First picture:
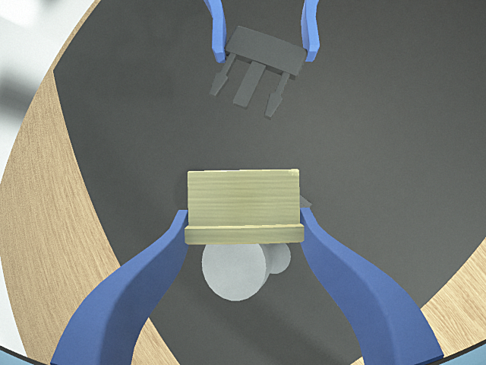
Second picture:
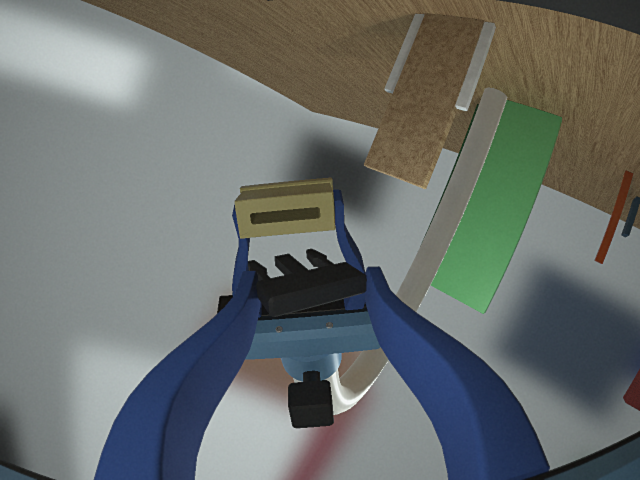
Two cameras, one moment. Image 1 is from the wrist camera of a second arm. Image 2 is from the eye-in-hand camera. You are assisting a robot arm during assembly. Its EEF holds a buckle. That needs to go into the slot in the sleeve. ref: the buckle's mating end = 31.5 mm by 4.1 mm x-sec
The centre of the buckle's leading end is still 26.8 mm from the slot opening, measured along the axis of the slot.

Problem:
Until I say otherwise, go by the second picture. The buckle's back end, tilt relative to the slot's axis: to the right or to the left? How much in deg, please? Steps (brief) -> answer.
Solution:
Leading end at (281, 259)
30 mm back along its center line: (313, 288)
If it were straight, that would be at (275, 294)
The difference has a component of 36.0 px to the right
At about 3.01 px/mm, that's 36.0 / 3.01 = 12.0 mm
Its back end leans asin(12.0 / 30) = 24° that way, so its leading end points to the left
=> 24 degrees right
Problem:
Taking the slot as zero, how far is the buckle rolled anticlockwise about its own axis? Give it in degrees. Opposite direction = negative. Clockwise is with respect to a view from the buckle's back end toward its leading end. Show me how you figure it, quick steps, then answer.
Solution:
Across its leading end, its midline runs from (248, 265) to (313, 252)
Matched to the slot, that would run from (248, 267) to (312, 251)
So it's rolled about 3° clockwise
=> -3
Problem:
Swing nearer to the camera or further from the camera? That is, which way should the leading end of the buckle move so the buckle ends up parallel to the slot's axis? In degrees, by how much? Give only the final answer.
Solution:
7 degrees nearer
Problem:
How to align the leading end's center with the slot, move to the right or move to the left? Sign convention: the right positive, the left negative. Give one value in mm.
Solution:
-1.9
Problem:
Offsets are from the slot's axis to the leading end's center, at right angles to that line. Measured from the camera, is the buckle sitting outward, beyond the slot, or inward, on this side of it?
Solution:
Outward
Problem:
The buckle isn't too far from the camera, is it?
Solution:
Yes, it is.
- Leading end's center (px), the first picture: (239, 106)
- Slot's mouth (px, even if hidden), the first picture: (243, 171)
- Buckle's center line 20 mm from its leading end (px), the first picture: (258, 67)
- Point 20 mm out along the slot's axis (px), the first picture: (242, 127)
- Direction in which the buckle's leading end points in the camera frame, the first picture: [-0.40, 0.92, -0.03]
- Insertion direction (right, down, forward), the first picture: [0.02, 1.00, -0.03]
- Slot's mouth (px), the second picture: (285, 215)
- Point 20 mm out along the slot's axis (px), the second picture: (282, 229)
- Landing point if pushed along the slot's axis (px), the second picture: (285, 237)
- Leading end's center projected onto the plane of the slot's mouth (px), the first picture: (240, 169)
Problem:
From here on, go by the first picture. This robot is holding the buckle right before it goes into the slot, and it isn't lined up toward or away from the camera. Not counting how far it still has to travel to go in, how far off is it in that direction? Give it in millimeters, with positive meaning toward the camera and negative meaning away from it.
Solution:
+10.5 mm
